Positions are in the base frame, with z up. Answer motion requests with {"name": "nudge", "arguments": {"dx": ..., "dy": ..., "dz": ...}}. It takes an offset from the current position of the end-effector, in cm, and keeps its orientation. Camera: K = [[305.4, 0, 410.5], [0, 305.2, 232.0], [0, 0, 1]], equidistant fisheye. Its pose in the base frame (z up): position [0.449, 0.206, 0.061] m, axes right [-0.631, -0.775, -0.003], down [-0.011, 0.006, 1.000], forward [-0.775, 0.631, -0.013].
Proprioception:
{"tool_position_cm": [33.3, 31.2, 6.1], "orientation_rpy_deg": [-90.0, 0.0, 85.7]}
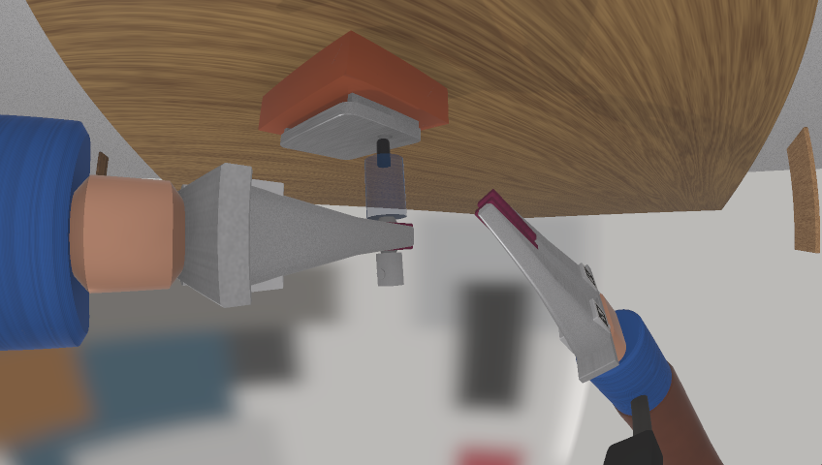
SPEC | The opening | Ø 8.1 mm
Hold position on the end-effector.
{"name": "nudge", "arguments": {"dx": 0.0, "dy": 0.0, "dz": 0.0}}
